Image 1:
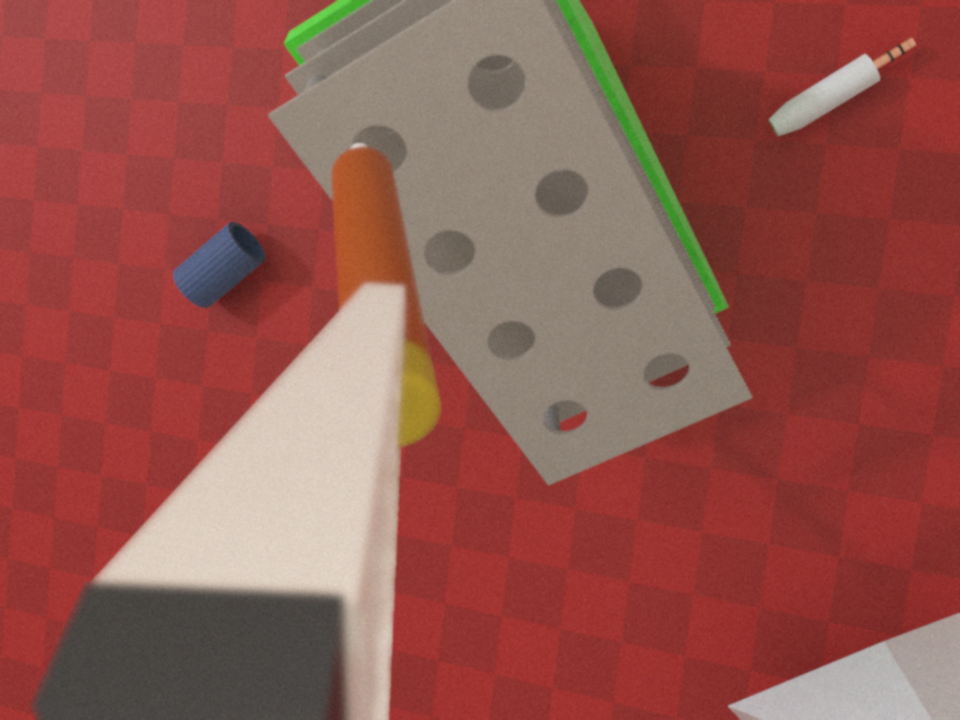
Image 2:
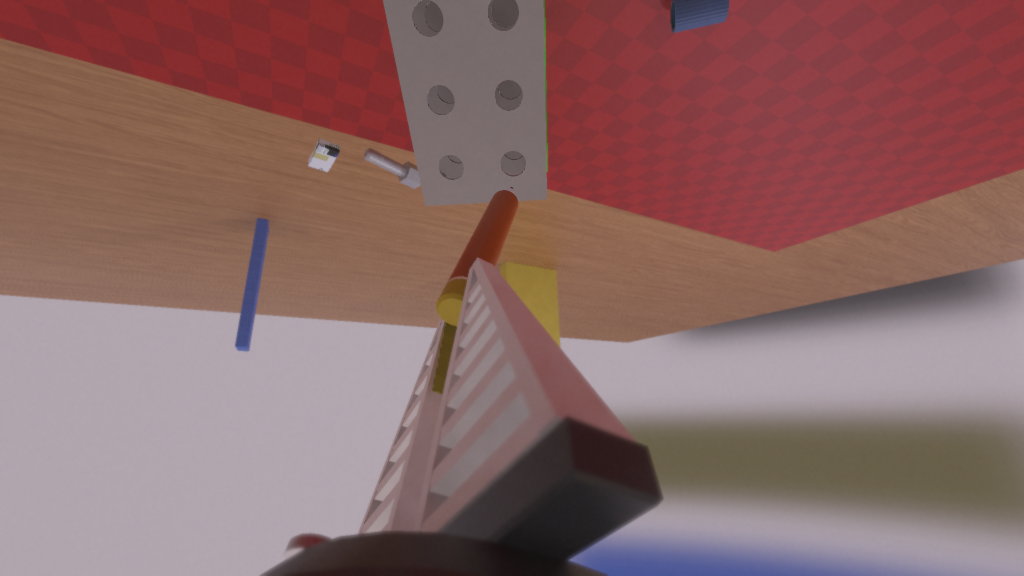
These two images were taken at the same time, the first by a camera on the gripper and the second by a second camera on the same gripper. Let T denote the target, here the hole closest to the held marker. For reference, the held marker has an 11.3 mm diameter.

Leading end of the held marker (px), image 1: (358, 143)
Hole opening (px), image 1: (379, 151)
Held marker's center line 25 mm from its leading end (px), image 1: (364, 193)
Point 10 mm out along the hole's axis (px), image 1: (375, 172)
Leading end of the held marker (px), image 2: (511, 188)
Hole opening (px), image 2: (513, 163)
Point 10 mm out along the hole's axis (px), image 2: (512, 171)
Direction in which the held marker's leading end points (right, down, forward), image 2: [0.17, -0.57, 0.81]
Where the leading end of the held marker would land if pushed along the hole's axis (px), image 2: (512, 179)
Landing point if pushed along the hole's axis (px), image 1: (362, 122)
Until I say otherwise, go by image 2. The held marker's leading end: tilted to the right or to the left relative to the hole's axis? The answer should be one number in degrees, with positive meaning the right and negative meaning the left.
8
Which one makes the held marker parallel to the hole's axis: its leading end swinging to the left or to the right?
Left
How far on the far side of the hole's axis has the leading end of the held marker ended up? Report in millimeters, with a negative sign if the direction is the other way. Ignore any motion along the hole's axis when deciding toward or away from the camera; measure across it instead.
7.2
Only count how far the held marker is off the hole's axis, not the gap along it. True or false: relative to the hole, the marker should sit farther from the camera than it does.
False
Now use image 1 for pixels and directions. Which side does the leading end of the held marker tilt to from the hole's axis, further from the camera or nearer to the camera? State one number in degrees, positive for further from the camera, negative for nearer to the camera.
5
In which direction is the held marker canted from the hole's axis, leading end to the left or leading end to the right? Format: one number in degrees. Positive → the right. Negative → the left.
-7
